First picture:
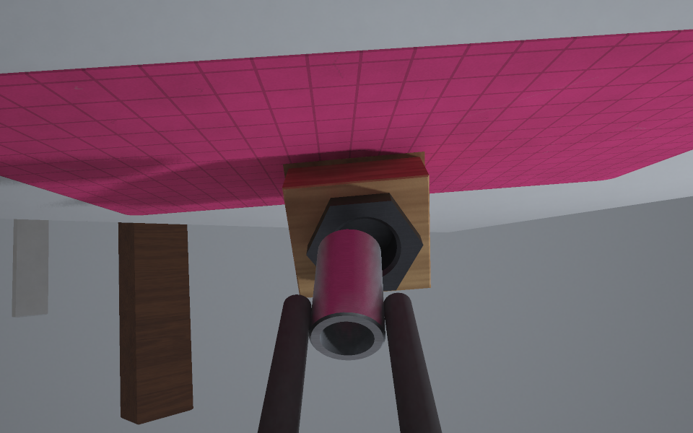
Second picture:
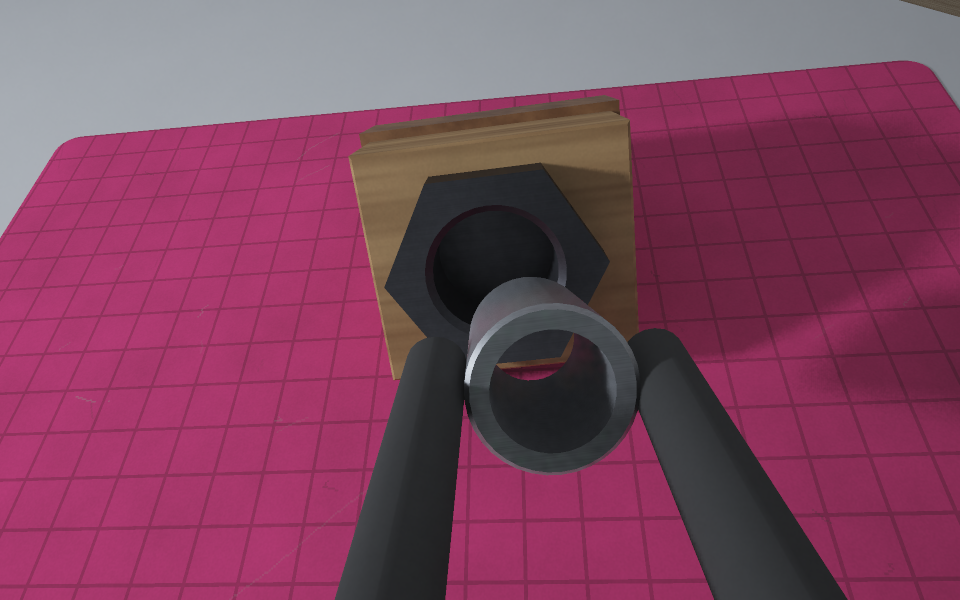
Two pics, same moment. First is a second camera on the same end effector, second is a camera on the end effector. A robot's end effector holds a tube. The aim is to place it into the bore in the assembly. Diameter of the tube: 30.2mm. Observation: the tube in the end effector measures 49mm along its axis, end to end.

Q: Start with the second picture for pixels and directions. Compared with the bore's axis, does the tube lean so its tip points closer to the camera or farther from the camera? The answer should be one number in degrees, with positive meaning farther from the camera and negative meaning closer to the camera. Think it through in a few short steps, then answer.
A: Tip at (530, 337)
30 mm back along its center line: (542, 365)
If it were straight, that would be at (537, 399)
The difference has a component of 31.1 px closer to the camera
At about 4.41 px/mm, that's 31.1 / 4.41 = 7.1 mm
Its back end leans asin(7.1 / 30) = 14° that way, so its tip points farther from the camera
Answer: 14
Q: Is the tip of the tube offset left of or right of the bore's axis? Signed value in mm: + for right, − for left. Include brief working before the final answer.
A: Tip at (530, 337), bore at (495, 274)
Gap along the axis ≈ 20.6 mm
Pushed straight in, it lands at (526, 306)
Its miss has a component of 29.0 px right
Scale that way ≈ 3.64 px/mm
Offset = 29.0 / 3.64 = 8.0 mm
Answer: 8.0
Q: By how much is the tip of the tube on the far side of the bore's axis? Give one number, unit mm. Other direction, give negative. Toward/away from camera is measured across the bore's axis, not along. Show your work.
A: The second picture: tip at (530, 337), bore at (495, 274)
The first picture: tip at (349, 253), bore at (364, 250)
Let g be the gap along the axis, d the offset away from the second picture's camera, and s the offset to the right in the second picture
s ≈ 8.0 mm
In the second picture it looks 15.4 mm out along the axis: 0.32 g + 0.94 d - 0.07 s = 15.4
In the first picture it looks 1.0 mm out along the axis: 0.49 g - 0.87 d - 0.05 s = 1.0
Solving: g = 20.6 mm, d = 10.0 mm
Answer: 10.0
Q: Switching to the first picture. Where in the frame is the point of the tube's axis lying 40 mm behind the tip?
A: (347, 320)
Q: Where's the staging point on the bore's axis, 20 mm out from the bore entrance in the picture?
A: (366, 270)
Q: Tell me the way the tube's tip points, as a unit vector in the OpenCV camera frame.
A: [0.02, -0.62, 0.78]
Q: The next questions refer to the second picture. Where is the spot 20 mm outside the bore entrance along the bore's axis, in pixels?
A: (495, 301)
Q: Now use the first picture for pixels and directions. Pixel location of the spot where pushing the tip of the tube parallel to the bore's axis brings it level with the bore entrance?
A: (348, 233)
